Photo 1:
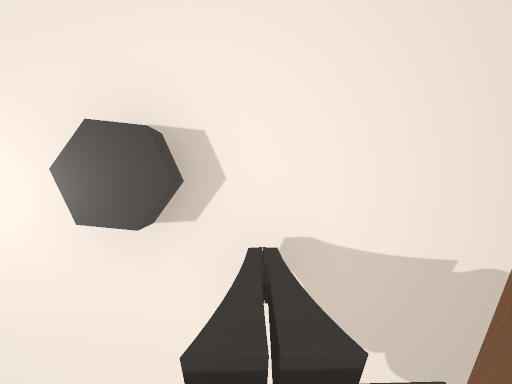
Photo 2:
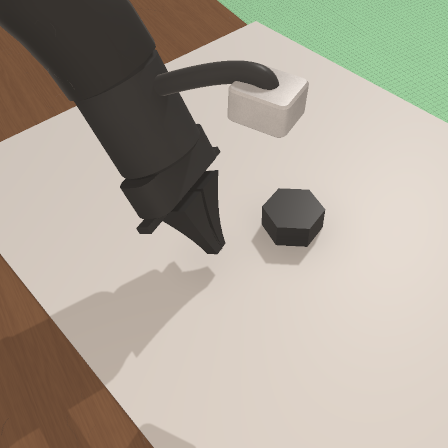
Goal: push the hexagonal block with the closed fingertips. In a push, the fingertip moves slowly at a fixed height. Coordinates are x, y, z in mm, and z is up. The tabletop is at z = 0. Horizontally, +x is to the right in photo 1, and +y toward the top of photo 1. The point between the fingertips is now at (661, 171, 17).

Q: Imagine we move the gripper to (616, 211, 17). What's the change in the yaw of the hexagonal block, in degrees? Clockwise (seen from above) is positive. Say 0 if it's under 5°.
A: -16

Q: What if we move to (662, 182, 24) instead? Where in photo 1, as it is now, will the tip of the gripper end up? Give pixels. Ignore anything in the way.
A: (264, 236)

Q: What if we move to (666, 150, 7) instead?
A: (270, 292)

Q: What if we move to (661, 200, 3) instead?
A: (261, 194)
